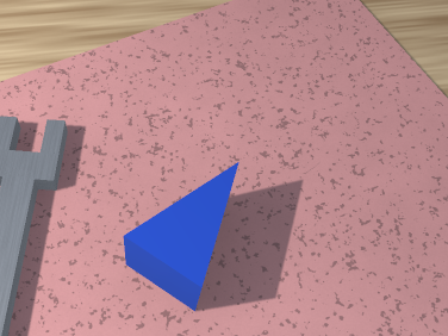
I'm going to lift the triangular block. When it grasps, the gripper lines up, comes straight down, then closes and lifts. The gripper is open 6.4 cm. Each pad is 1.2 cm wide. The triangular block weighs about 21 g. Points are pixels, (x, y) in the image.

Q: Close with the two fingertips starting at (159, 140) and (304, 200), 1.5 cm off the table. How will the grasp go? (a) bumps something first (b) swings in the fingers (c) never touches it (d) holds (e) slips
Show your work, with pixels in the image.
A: Way in: clear.
The fingers overlap it by 1.2 cm from their tips.
Width at the pads: 0.0 cm
Once gripped, the pads press on it about 20° from head-on.
Weight: about 21 g
Center of mass: (186, 241), 3.3 cm horizontally from the middle of where it's gripped
The pads can hold that.
Answer: d
